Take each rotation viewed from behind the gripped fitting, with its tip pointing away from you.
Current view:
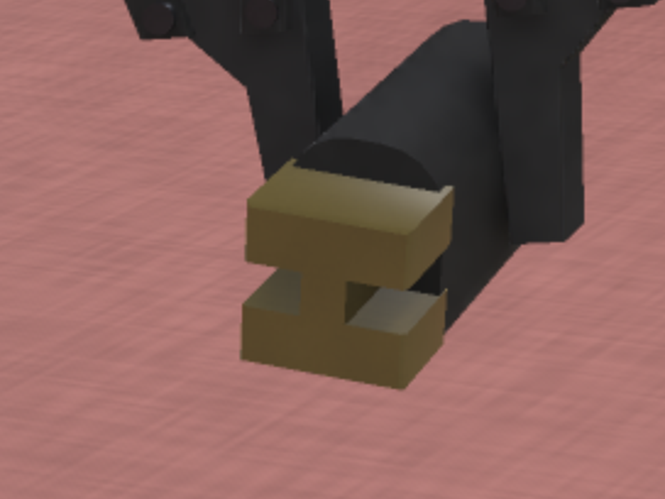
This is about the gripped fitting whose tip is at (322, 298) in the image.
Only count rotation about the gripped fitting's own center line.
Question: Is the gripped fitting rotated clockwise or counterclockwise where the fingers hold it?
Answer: Counterclockwise

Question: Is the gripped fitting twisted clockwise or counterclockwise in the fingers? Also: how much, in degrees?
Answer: Counterclockwise, 12 degrees
